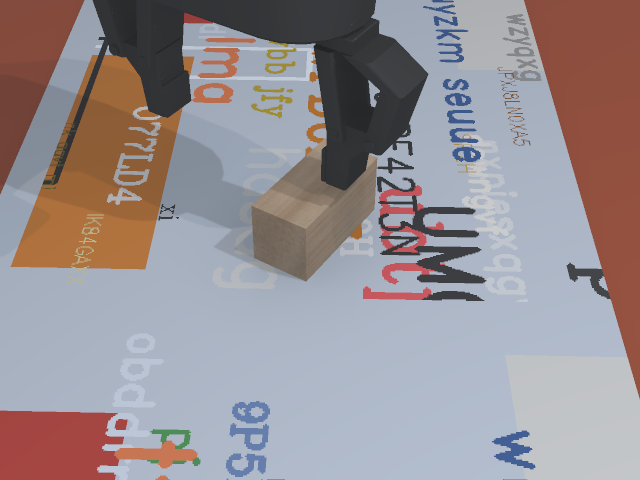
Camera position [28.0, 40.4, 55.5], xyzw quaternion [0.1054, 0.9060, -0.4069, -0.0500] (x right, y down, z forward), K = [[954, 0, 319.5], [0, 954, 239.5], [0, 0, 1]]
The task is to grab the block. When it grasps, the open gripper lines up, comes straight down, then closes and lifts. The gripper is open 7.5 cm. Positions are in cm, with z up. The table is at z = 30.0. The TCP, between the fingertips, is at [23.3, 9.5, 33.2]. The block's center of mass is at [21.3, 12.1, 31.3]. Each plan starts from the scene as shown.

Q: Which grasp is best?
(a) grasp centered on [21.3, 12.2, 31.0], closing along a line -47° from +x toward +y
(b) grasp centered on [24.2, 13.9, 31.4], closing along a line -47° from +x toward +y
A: (a)

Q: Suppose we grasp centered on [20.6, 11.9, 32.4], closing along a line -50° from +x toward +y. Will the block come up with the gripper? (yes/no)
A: yes

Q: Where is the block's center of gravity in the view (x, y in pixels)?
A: [316, 207]

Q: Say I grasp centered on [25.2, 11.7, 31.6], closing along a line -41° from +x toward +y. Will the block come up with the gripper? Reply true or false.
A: false

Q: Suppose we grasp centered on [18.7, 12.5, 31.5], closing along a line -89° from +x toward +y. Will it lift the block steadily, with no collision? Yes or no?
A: No

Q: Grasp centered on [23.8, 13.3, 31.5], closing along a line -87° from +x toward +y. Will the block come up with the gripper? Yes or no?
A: No

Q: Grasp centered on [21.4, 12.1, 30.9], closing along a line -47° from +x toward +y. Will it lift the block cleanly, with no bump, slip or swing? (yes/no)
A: yes

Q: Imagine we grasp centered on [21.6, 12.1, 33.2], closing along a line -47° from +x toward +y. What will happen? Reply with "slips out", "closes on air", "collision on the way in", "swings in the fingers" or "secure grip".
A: closes on air
